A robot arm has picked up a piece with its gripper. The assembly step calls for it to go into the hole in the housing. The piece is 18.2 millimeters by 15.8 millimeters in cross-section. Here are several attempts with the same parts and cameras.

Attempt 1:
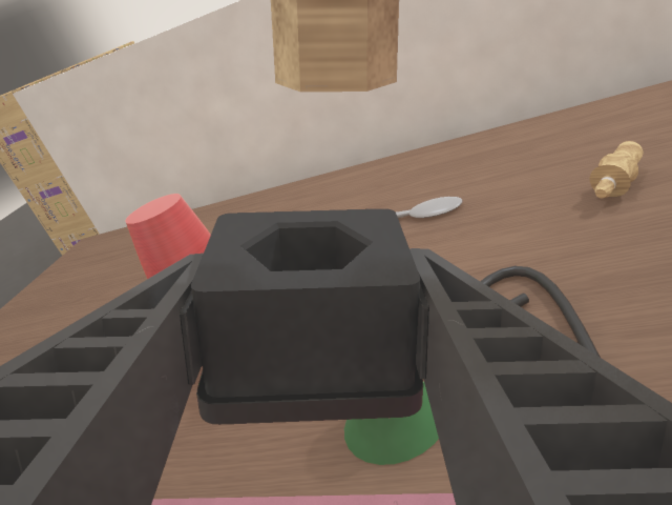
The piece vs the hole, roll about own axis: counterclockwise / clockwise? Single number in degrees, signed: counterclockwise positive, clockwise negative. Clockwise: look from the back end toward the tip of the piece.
-5
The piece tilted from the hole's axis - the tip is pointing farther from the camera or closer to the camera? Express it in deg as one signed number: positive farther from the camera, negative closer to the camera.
0
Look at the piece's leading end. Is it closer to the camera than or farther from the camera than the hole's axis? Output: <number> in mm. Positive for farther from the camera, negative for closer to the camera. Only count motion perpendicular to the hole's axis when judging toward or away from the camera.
-1.3
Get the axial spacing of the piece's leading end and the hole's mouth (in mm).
27.0 mm

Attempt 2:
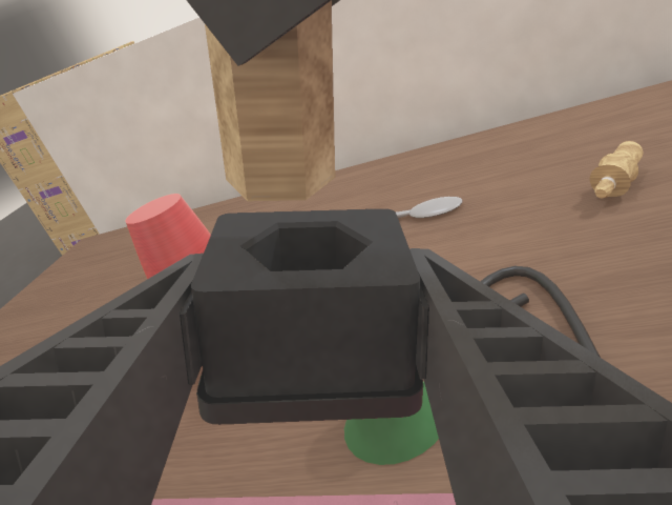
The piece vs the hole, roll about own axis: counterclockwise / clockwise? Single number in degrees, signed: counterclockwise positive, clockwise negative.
-2
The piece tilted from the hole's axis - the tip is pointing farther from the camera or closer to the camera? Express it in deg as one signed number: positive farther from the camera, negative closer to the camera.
7
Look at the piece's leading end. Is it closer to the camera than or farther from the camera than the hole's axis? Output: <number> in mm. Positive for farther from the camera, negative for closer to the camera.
1.9
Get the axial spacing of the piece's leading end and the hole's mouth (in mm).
11.3 mm

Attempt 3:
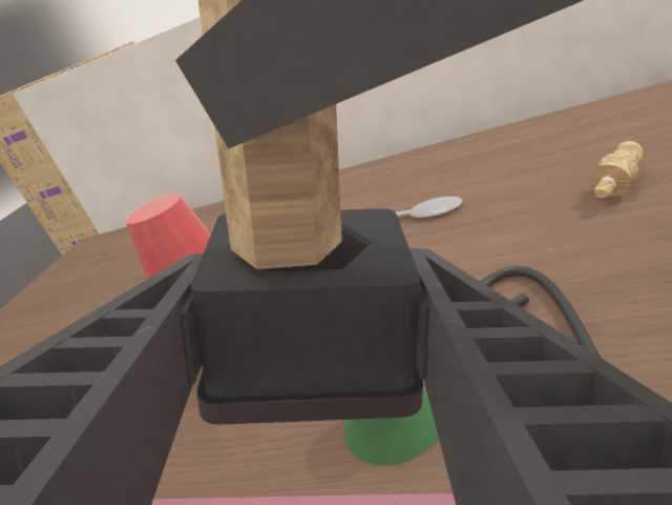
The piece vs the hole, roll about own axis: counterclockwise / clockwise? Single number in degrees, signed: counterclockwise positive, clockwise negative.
3
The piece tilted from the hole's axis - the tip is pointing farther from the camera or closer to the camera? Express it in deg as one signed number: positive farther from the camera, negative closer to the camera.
0
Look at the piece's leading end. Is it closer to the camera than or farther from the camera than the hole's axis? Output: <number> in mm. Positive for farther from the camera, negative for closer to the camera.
-3.9
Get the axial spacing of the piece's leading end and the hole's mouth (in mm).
1.7 mm

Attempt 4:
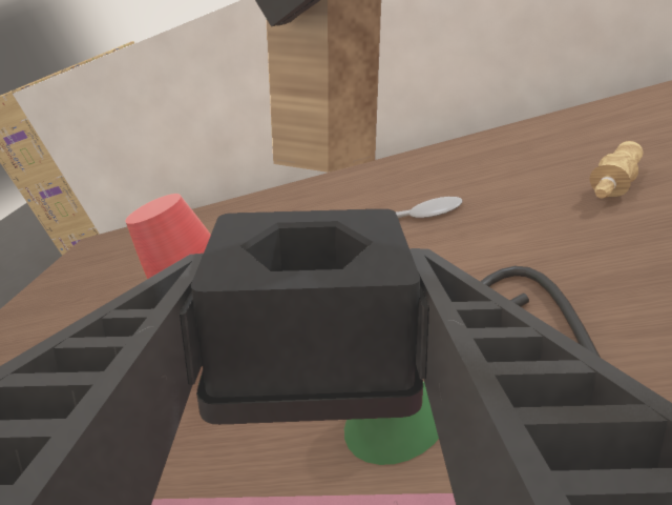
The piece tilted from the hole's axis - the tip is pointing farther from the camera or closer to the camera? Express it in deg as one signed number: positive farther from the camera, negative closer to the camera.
3
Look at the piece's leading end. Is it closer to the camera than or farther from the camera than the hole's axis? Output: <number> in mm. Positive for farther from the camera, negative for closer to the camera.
0.5
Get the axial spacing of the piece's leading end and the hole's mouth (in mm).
15.8 mm

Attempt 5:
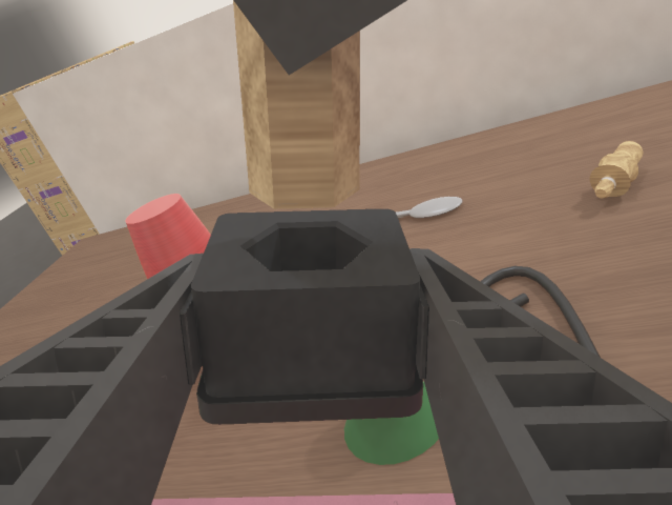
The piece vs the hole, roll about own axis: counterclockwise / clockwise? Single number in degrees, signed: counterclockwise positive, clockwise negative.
0
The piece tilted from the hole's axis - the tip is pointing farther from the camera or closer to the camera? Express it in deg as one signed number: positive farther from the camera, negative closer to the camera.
0
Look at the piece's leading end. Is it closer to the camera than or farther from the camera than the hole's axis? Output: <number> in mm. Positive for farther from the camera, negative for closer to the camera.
0.0
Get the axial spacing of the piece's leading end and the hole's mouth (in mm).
9.6 mm

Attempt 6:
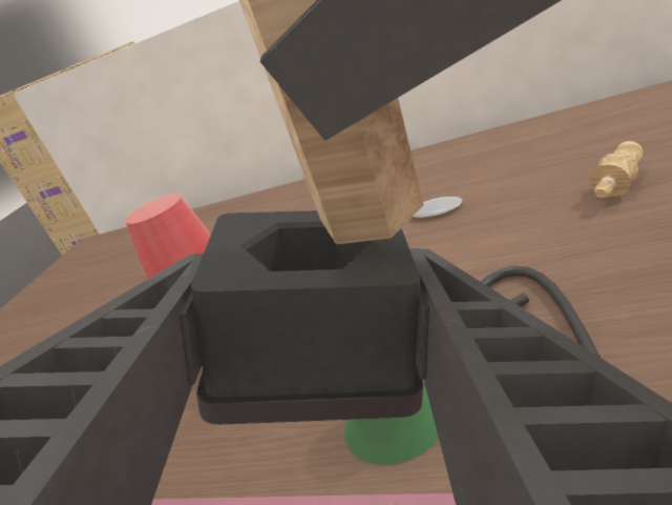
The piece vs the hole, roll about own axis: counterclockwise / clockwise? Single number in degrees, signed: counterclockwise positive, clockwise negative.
-15
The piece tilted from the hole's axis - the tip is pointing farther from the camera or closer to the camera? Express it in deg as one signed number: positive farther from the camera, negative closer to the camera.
11
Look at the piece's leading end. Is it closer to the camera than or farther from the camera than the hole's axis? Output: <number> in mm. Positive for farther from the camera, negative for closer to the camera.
0.7
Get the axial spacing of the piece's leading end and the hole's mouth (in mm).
5.3 mm

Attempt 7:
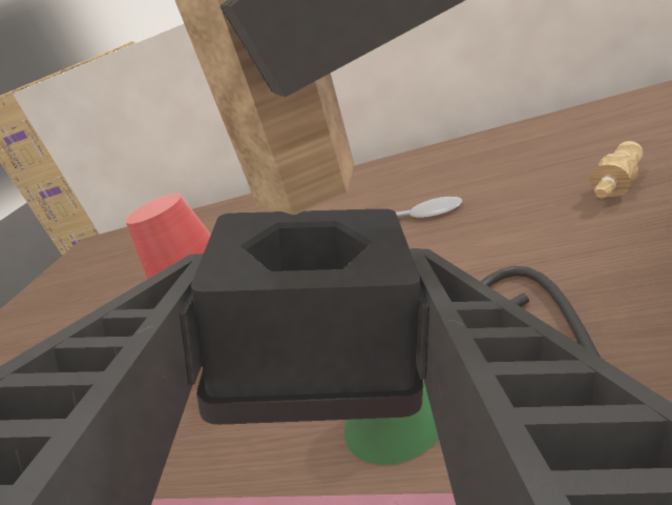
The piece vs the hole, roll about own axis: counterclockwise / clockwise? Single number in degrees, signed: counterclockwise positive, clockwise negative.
16
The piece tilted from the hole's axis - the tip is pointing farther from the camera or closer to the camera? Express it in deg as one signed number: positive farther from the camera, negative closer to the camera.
11
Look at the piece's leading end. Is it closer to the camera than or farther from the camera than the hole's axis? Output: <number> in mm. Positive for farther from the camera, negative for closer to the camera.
3.2
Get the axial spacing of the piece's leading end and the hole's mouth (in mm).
9.8 mm
